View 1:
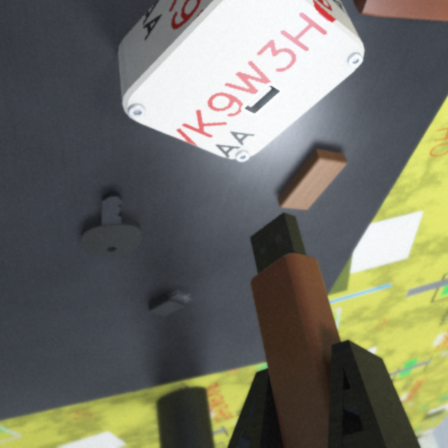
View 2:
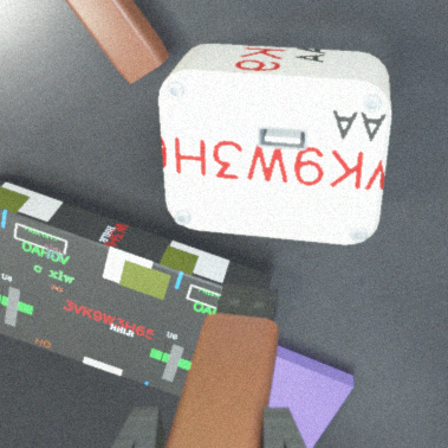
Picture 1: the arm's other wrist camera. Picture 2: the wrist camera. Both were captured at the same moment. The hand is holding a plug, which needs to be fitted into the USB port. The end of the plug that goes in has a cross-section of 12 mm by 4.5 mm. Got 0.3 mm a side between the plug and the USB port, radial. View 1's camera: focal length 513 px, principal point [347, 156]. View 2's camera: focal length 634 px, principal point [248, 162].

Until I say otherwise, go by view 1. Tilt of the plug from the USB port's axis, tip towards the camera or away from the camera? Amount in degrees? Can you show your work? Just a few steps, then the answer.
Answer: If it were straight, the plug would be seen about 60° from end-on
It's seen about 59° from end-on
Its back end leans 60 - 59 = 1° towards the camera, so its tip points away from the camera
=> 1 degree away

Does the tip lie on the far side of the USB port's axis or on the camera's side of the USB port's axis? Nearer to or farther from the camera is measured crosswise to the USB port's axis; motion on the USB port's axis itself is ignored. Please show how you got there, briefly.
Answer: View 1: tip at [272, 226], USB port at [262, 99]
View 2: tip at [250, 293], USB port at [282, 138]
Let g be the gap along the axis, d the offset away from view 1's camera, and s the offset to the right in view 1
s ≈ -7.0 mm
In view 1 it looks 30.2 mm out along the axis: 0.72 g + 0.7 d + 0.02 s = 30.2
In view 2 it looks 34.1 mm out along the axis: 0.45 g - 0.82 d - 0.36 s = 34.1
Solving: g = 51.9 mm, d = -10.0 mm
=> Camera's side
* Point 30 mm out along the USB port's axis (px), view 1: [284, 172]
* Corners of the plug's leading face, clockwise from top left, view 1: [249, 236], [283, 211], [295, 215], [262, 240]
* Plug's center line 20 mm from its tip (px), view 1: [291, 301]
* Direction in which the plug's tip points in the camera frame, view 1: [-0.29, -0.76, 0.58]
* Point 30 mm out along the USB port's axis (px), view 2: [266, 193]
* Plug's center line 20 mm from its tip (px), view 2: [234, 363]
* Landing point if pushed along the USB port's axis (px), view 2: [280, 176]
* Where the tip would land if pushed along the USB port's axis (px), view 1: [233, 83]

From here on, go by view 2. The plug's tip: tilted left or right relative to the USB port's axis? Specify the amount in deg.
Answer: 1 degree left

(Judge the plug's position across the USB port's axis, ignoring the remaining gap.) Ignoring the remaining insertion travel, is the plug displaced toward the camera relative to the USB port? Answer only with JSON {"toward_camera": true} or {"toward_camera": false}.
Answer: {"toward_camera": false}

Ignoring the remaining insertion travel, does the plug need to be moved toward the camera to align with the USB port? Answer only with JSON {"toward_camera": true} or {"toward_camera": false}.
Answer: {"toward_camera": true}
